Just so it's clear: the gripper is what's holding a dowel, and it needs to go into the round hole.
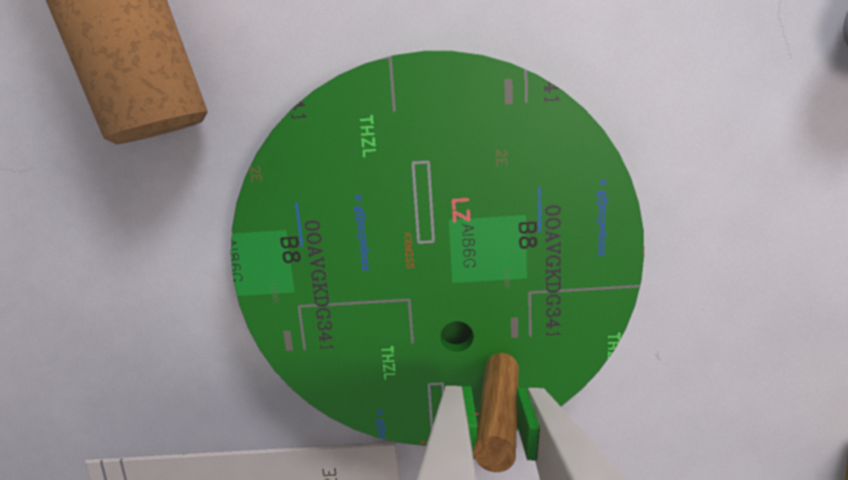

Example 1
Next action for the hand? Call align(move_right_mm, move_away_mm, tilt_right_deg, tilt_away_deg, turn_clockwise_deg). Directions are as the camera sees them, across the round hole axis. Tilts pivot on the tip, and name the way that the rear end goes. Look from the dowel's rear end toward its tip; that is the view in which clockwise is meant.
align(-10.7, -11.6, 10, 2, 0)
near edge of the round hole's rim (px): (453, 321)
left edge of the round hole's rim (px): (440, 339)
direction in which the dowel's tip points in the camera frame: [0.18, -0.26, 0.95]
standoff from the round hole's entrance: 0.9 mm
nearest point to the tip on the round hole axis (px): (457, 338)
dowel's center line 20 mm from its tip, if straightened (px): (512, 407)
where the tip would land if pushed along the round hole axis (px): (501, 366)
